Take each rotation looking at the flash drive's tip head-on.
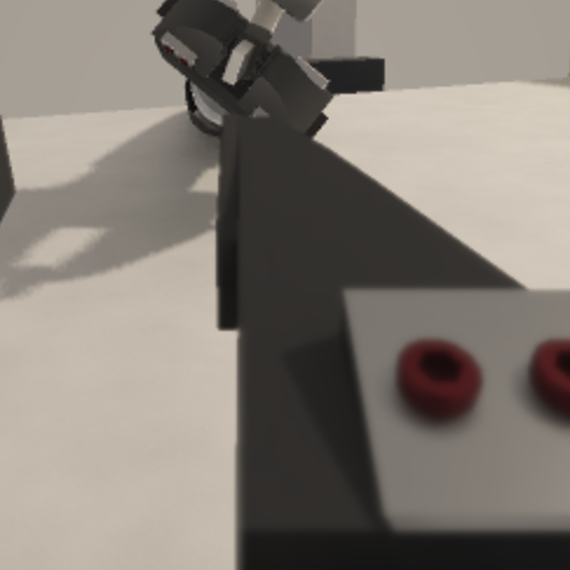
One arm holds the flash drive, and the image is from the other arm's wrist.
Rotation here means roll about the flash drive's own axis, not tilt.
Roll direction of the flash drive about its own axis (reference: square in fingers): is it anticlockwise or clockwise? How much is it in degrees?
Anticlockwise, 16°
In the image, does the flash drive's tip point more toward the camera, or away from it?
Toward
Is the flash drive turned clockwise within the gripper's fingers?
No
